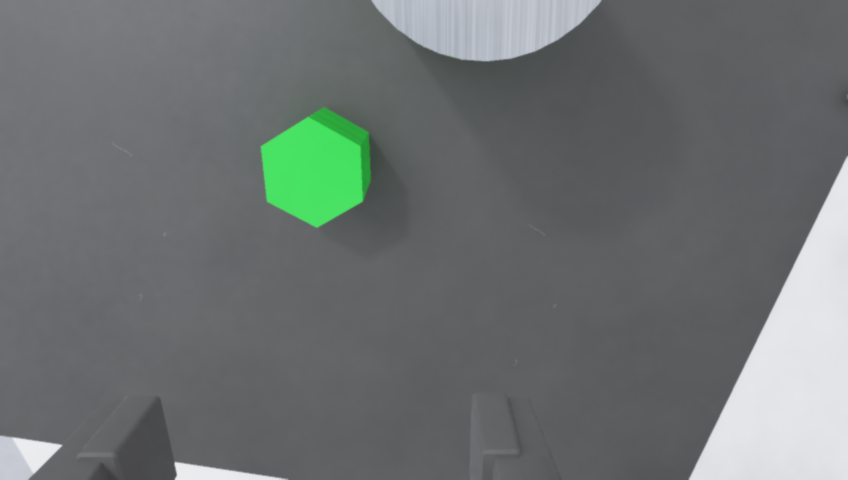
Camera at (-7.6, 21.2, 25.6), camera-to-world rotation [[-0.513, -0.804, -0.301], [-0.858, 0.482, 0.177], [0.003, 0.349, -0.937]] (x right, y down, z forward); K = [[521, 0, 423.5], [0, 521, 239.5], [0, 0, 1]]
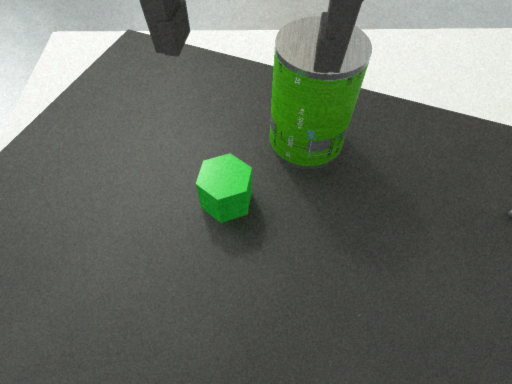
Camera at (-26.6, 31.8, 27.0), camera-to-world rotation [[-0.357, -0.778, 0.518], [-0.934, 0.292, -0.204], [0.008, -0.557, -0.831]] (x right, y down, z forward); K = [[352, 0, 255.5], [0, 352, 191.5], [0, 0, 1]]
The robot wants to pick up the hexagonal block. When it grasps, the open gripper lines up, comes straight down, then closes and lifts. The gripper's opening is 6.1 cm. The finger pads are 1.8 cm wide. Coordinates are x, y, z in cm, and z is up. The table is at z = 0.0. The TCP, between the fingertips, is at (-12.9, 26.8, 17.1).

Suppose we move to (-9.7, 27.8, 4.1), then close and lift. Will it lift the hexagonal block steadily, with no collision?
No

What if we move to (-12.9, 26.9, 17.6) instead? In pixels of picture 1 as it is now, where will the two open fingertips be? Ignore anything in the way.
(154, 457) and (469, 455)

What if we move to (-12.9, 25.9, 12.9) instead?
(263, 316) and (485, 314)
